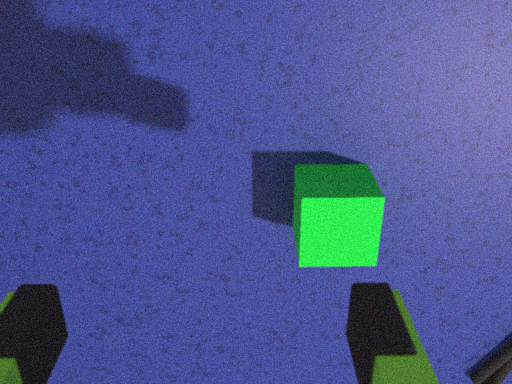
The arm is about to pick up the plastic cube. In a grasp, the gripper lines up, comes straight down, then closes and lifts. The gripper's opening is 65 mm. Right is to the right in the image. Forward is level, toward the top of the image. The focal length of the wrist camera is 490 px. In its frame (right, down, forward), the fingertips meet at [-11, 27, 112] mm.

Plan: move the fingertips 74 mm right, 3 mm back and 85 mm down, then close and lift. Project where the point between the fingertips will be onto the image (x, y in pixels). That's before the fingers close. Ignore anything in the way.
[414, 167]

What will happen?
A finger hits the plastic cube on the way in.
